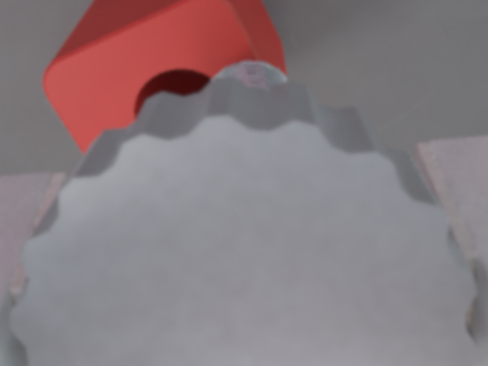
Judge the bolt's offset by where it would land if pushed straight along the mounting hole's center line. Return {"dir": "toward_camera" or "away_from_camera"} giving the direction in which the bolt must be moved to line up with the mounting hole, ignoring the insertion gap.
{"dir": "away_from_camera"}
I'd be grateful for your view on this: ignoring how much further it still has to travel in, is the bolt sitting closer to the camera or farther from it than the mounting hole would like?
closer
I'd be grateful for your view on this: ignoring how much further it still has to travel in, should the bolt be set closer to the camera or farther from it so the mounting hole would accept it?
farther
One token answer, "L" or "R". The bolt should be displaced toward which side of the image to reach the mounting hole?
L
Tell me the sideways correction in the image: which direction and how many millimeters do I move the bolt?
Left, 14 mm
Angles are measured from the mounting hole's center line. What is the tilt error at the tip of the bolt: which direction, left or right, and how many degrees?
Right, 2°
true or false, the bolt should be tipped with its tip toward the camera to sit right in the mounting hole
true
